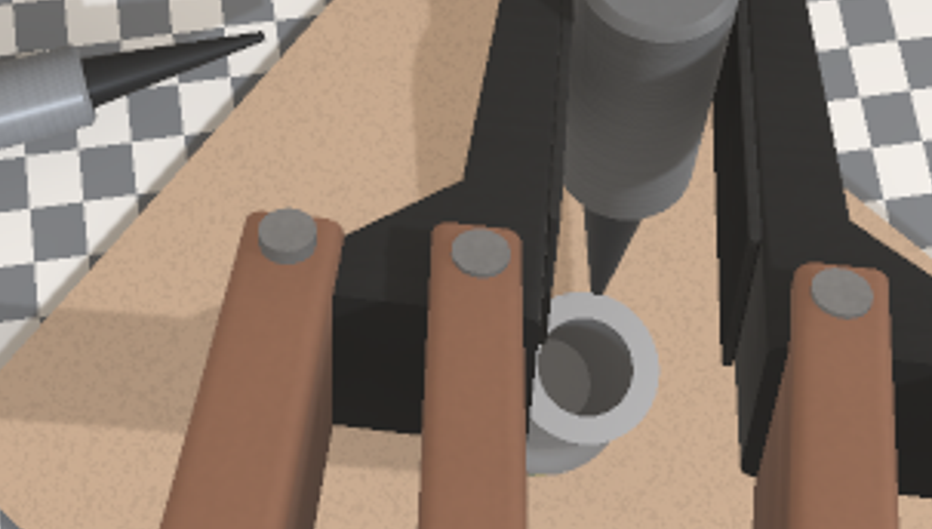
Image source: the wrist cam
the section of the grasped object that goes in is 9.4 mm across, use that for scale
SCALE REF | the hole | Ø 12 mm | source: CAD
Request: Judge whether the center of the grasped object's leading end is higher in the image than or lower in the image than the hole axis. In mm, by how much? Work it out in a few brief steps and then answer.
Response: Tip at (597, 288), hole at (585, 366)
Gap along the axis ≈ 3.4 mm
Pushed straight in, it lands at (593, 291)
Its miss has a component of 75.5 px toward the top of the picture
Scale that way ≈ 8.17 px/mm
Offset = 75.5 / 8.17 = 9.2 mm
Final answer: 9.2 mm higher
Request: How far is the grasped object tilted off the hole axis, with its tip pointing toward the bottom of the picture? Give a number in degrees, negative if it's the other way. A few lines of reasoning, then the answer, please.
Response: Tip at (597, 288)
50 mm back along its center line: (638, 79)
If it were straight, that would be at (684, 232)
The difference has a component of 157.3 px toward the top of the picture
At about 10.05 px/mm, that's 157.3 / 10.05 = 15.7 mm
Its rear end leans asin(15.7 / 50) = 18° that way, so its tip points toward the bottom of the picture
Final answer: 18
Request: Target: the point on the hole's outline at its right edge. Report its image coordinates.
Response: (633, 367)
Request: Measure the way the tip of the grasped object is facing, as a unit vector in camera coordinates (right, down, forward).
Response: [0.03, 0.59, 0.81]
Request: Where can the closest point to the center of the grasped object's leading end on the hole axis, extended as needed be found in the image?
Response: (589, 365)
